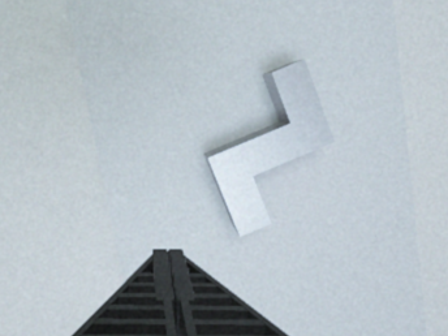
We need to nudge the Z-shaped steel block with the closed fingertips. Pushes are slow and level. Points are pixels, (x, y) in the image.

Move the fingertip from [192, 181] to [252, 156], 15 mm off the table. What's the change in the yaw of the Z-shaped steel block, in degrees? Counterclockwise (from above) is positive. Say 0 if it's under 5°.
0
